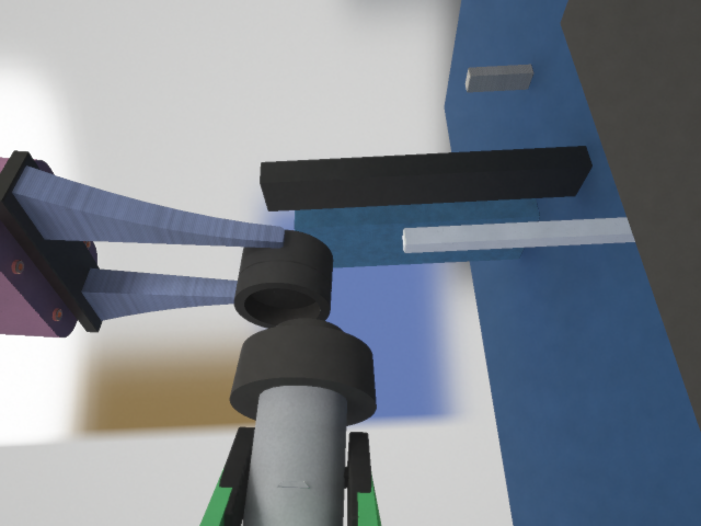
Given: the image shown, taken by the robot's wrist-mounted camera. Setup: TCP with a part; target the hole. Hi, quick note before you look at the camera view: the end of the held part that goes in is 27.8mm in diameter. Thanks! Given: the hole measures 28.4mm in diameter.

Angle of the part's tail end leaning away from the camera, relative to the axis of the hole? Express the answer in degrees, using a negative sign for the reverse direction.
0

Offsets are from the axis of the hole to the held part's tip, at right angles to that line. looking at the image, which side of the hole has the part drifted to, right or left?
right

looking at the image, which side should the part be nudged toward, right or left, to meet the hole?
left

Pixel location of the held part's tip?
(309, 335)

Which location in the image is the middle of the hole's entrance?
(282, 308)

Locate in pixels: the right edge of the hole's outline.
(320, 311)

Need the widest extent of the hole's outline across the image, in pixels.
76

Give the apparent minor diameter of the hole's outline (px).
37

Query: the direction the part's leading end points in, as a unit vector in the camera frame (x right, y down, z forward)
[0.03, -0.82, 0.58]

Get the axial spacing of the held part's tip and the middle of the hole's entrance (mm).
11

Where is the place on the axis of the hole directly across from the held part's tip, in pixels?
(279, 333)

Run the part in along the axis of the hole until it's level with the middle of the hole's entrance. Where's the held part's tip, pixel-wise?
(311, 310)
